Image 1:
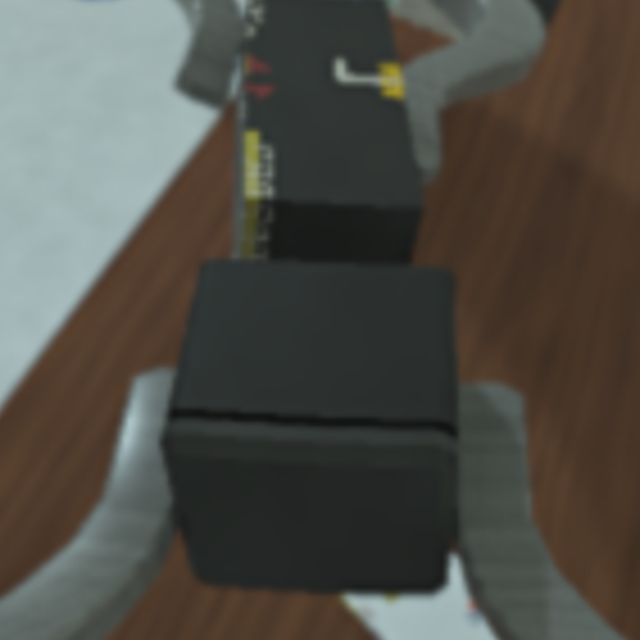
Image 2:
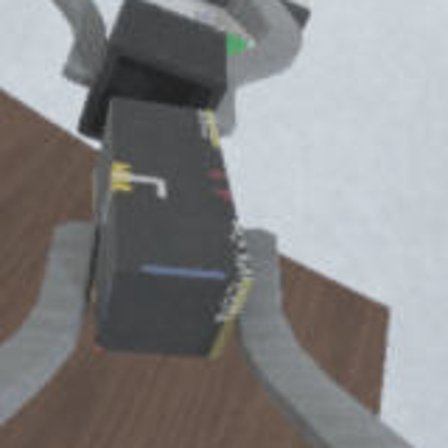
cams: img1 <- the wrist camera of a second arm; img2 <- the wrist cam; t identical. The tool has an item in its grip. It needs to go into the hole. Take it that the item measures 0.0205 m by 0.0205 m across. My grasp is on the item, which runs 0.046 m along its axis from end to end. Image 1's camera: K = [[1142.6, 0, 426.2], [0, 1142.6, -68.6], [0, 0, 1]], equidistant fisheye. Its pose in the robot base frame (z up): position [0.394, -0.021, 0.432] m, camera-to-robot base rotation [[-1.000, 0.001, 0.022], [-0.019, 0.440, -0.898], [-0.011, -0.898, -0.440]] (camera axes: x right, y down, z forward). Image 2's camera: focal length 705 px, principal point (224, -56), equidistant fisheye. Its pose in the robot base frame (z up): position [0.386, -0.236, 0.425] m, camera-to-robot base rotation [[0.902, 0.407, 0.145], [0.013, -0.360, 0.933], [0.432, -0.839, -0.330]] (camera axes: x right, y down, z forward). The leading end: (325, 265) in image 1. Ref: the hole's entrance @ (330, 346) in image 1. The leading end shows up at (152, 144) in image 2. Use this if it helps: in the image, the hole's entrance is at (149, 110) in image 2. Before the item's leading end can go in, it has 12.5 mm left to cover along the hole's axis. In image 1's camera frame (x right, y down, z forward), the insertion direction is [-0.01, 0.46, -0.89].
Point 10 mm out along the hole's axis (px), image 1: (336, 284)
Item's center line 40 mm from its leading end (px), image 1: (310, 68)
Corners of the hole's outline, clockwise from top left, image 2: (120, 53), (214, 89), (177, 161), (88, 129)
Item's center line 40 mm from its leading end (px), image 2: (167, 291)
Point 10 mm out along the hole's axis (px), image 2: (145, 137)
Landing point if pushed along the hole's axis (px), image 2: (156, 110)
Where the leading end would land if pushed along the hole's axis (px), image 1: (317, 342)
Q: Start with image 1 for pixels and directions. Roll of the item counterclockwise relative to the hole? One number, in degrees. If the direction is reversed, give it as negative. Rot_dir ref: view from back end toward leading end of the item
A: 8.5
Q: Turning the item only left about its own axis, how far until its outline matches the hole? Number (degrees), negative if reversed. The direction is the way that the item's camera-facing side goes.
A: 8.5
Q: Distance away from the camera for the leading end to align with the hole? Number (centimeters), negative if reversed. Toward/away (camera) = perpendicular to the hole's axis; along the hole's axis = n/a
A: 0.0
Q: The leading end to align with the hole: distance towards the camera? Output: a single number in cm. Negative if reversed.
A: 0.0
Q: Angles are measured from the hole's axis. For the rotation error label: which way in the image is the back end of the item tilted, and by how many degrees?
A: Left, 7.9°
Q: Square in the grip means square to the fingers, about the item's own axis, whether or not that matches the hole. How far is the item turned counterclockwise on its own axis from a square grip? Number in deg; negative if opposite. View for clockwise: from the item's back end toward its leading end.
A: -14.4
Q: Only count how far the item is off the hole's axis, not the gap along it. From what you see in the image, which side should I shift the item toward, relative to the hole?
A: The right
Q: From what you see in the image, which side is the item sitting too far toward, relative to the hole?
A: The left
